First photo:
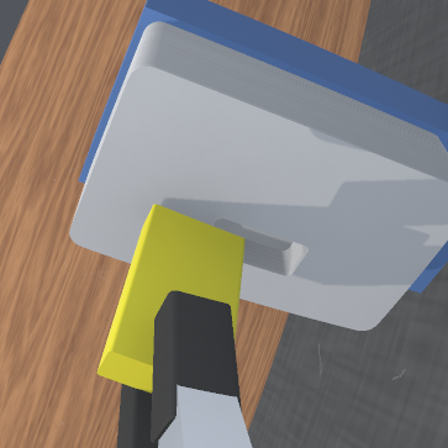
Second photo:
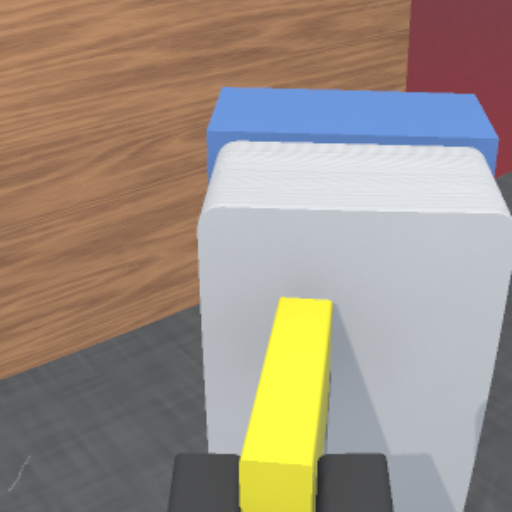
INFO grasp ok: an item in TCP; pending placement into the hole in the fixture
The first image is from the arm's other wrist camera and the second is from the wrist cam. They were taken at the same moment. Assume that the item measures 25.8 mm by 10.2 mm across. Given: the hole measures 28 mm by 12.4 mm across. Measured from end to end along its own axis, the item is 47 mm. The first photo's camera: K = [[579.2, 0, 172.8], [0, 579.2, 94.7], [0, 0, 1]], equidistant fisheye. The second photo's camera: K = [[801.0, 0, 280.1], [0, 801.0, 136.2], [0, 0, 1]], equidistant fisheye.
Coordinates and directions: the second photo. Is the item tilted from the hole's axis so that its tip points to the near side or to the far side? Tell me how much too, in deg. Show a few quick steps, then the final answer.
If it were straight, the item would be seen about 38° from end-on
It's seen about 33° from end-on
Its back end leans 38 - 33 = 5° to the near side, so its tip points to the far side
Answer: far side, 5°
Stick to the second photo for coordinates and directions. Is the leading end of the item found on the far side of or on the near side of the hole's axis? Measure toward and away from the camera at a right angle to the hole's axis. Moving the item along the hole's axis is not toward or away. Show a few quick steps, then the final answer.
The second photo: tip at (304, 356), hole at (299, 415)
The first photo: tip at (193, 234), hole at (255, 248)
Let g be the gap along the axis, d the offset away from the second photo's camera, and s the offset to the right in the second photo
s ≈ 0.6 mm
In the second photo it looks -11.6 mm out along the axis: 0.67 g + 0.74 d = -11.6
In the first photo it looks -15.9 mm across the axis (right is positive): 0.87 d + 0.5 s = -15.9
Solving: g = 3.3 mm, d = -18.6 mm
Answer: near side
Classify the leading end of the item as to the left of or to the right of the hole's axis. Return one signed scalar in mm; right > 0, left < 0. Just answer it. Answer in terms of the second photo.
+0.6
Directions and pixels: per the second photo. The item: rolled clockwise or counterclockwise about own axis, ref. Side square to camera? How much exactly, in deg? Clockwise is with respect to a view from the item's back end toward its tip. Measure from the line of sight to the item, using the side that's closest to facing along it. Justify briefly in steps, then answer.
Across its tip, its midline runs from (278, 354) to (330, 357)
Square to the camera, that would run from (278, 352) to (330, 360)
So it's rolled about 6° counterclockwise
Answer: counterclockwise, 6°
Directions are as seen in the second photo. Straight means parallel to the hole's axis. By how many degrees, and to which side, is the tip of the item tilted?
4° to the right
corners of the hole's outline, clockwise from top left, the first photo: (218, 216), (311, 247), (289, 277), (200, 249)
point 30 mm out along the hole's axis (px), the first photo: (261, 331)
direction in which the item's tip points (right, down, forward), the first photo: [0.16, -0.47, 0.87]
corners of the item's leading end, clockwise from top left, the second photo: (278, 297), (332, 300), (328, 410), (277, 407)
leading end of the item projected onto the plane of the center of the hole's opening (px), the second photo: (304, 345)
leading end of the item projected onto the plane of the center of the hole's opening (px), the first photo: (193, 226)
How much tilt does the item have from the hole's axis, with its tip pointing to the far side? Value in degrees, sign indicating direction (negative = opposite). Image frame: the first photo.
-2
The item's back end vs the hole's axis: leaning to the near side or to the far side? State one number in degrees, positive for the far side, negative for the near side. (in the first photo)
+2
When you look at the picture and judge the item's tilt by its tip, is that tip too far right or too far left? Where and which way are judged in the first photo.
The tip is too far right.
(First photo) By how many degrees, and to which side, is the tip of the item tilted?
6° to the right
